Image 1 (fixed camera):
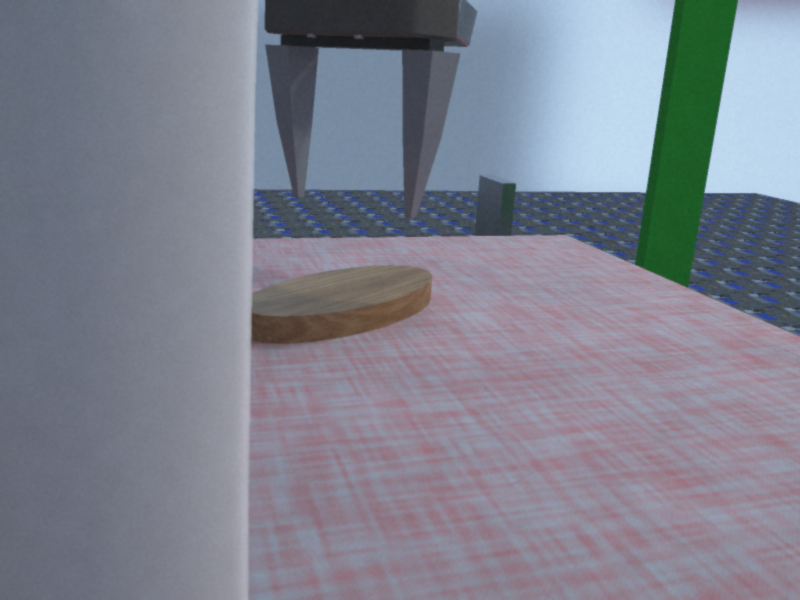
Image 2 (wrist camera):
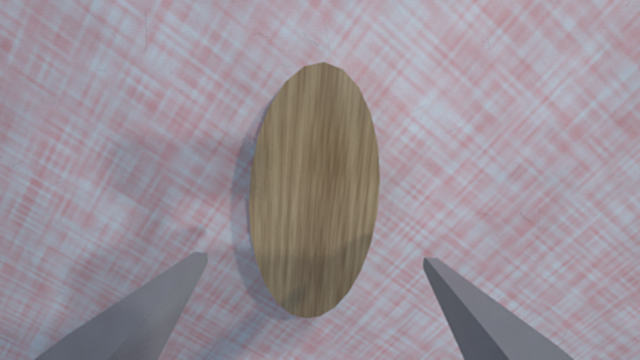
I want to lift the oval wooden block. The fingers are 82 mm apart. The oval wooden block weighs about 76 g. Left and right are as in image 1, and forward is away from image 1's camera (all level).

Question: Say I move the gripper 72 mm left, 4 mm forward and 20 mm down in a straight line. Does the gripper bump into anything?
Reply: No.
